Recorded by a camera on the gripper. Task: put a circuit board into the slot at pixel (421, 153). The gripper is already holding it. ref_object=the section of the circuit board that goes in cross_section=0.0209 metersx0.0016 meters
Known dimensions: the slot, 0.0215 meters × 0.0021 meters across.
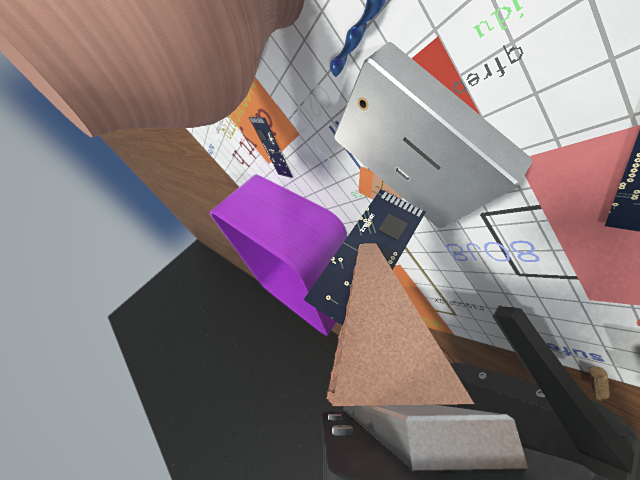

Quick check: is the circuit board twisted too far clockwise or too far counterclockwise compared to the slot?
counterclockwise
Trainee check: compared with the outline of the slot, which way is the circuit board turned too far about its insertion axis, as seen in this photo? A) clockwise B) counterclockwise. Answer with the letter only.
B
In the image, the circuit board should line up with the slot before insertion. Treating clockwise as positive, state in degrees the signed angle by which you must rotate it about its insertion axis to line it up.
+16°
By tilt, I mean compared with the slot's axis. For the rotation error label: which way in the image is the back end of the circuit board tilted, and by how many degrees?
Right, 5°
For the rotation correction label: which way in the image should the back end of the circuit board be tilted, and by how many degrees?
Left, 5°
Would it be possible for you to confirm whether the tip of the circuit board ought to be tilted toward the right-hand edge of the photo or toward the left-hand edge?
It ought to be tilted toward the right-hand edge.
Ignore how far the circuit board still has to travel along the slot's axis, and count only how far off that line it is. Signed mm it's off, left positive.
-6.8 mm
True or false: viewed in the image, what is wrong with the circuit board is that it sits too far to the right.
True
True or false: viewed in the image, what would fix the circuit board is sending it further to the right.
False
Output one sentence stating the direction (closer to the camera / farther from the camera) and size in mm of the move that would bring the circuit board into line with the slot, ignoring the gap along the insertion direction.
Move it 1.0 mm closer to the camera.
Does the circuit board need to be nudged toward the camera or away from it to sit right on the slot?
Toward it
